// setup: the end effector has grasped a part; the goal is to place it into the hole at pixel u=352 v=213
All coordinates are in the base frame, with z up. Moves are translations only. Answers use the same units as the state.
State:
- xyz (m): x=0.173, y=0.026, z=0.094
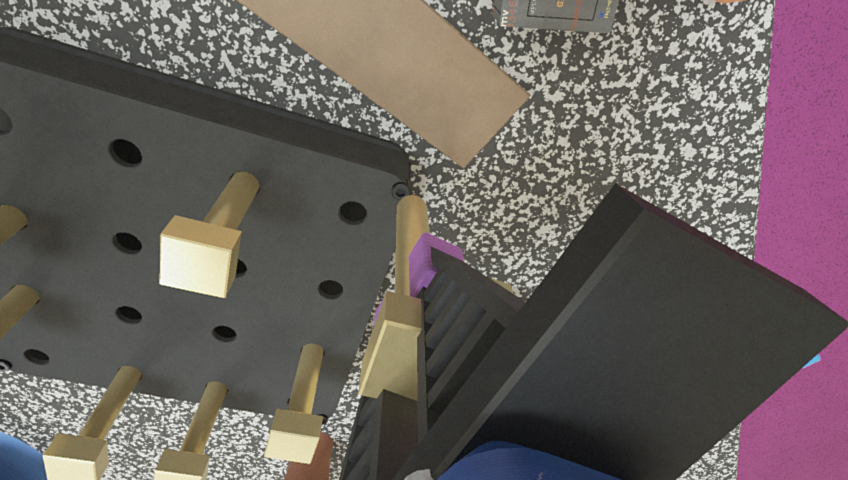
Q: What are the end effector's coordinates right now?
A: x=0.173, y=0.026, z=0.094
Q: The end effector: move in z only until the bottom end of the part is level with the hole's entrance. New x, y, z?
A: x=0.173, y=0.026, z=0.071
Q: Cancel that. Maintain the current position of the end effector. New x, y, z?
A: x=0.173, y=0.026, z=0.094
